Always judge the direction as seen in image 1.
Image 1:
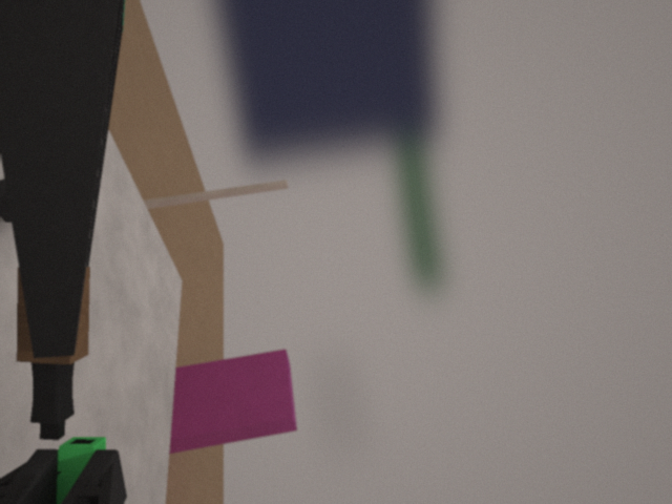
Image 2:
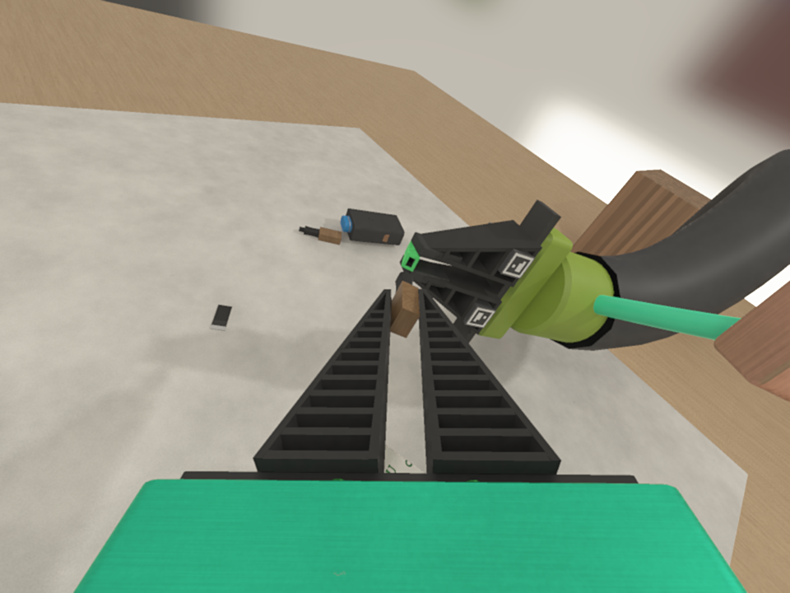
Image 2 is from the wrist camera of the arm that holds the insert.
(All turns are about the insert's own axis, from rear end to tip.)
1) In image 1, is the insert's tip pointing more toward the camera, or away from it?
away

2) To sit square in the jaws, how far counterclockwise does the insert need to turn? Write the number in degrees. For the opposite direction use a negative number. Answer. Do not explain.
+26
